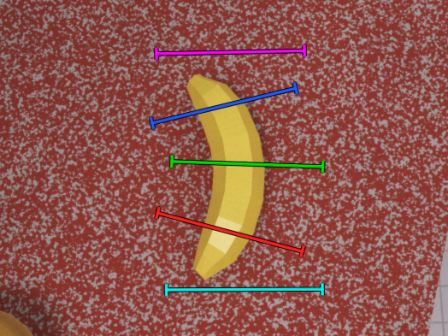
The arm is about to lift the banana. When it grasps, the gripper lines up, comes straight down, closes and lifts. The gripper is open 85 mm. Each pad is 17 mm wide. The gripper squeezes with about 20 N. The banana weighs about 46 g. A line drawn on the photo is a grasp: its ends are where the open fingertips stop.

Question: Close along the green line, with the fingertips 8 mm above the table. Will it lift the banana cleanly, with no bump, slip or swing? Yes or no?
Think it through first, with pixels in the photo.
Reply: Open fingertips: (171, 161) and (322, 166)
Way in: clear.
The fingers overlap it by 17 mm from their tips.
Width at the pads: 29 mm
Once gripped, the pads press on it head-on.
Weight: about 46 g
Center of mass: (229, 170), 5 mm horizontally from the middle of where it's gripped
The pads can hold that.
Answer: Yes
